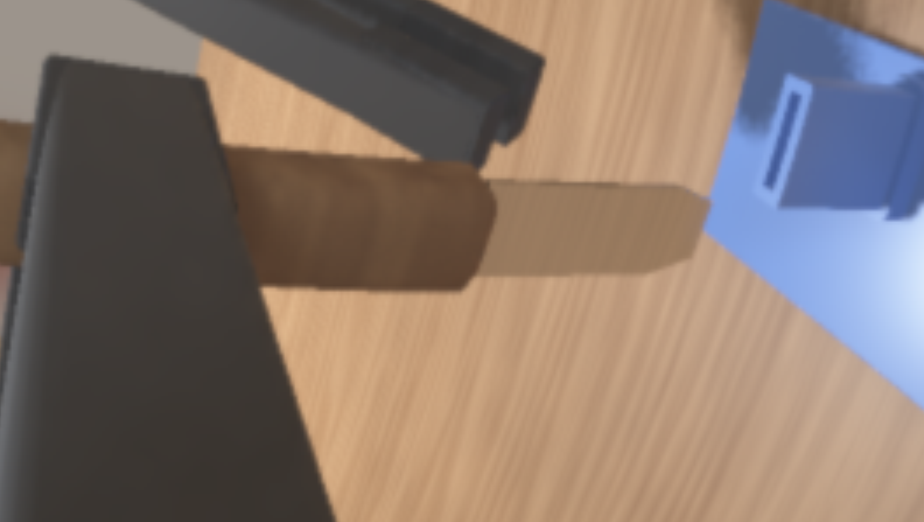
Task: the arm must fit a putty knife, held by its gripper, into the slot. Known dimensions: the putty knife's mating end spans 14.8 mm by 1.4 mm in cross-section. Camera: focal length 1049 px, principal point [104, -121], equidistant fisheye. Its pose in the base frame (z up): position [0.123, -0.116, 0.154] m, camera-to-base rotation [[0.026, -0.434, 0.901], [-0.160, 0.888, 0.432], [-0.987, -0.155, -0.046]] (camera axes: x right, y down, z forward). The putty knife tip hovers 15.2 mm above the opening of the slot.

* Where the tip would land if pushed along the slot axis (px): [771, 230]
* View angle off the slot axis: 48.7°
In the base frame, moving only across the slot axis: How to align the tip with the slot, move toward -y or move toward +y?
-y
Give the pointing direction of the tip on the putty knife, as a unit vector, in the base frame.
[0.06, 0.02, -1.00]
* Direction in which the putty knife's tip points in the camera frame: [0.98, 0.14, 0.11]
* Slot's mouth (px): [782, 141]
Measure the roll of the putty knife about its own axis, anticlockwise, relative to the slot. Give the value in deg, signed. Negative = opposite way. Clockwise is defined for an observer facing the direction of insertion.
-4.1
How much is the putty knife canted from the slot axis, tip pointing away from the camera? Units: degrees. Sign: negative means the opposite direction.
3.4
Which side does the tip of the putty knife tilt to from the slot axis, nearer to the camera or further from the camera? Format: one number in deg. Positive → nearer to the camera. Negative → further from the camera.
-3.4
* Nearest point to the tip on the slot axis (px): [712, 136]
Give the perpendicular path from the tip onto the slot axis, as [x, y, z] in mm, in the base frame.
[8.5, -11.6, 0.0]
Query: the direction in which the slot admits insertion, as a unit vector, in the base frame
[0.00, 0.00, -1.00]
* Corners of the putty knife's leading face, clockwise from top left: [710, 199], [713, 201], [691, 258], [689, 255]
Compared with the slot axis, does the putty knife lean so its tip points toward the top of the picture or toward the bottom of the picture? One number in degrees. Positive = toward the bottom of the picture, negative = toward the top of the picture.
-1.6
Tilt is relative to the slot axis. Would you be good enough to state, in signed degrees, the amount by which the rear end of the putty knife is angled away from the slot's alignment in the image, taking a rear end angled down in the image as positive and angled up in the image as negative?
+1.6°
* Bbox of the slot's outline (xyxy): [763, 89, 801, 192]
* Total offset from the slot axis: 14.4 mm
